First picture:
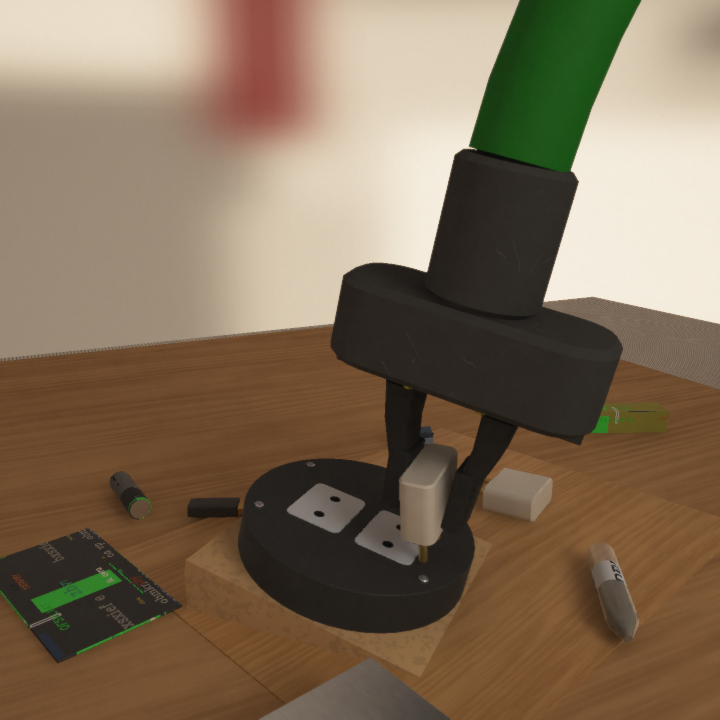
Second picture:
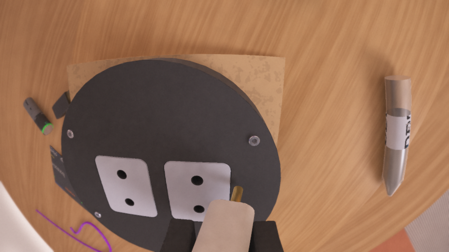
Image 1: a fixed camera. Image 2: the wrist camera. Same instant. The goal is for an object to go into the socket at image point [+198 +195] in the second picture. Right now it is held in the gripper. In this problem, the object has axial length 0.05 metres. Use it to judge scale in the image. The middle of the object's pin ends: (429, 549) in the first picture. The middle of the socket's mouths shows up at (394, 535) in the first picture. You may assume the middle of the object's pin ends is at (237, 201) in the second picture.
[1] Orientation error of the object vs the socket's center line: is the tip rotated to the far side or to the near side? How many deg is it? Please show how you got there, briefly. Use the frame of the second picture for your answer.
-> If it were straight, the object would be seen about 42° from end-on
It's seen about 50° from end-on
Its rear end leans 50 - 42 = 8° to the far side, so its tip points to the near side
Final answer: 8° to the near side
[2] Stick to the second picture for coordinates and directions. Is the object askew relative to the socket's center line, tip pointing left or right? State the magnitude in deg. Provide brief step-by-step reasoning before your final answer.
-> Tip at (237, 201)
20 mm back along its center line: (229, 234)
If it were straight, that would be at (239, 231)
The difference has a component of 9.2 px left
At about 2.35 px/mm, that's 9.2 / 2.35 = 3.9 mm
Its rear end leans asin(3.9 / 20) = 11° that way, so its tip points right
Final answer: 11° right
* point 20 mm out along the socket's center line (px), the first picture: (403, 502)
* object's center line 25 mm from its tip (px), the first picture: (429, 507)
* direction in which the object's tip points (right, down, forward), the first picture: [0.04, 0.92, 0.38]
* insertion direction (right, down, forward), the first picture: [-0.20, 0.92, 0.34]
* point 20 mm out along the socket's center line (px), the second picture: (192, 225)
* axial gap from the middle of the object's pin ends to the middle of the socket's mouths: 1.8 mm
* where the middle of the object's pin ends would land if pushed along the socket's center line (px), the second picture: (237, 199)
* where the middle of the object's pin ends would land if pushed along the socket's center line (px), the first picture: (428, 552)
